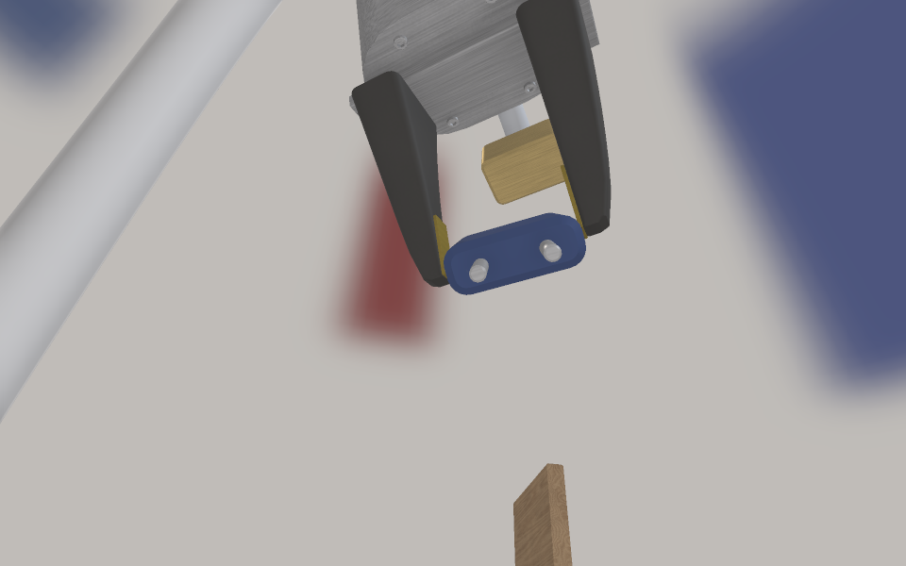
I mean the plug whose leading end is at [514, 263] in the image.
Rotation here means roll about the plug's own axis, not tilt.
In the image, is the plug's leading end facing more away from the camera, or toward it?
Toward
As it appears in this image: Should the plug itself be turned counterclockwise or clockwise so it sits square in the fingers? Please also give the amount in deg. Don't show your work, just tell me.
Counterclockwise, 4°
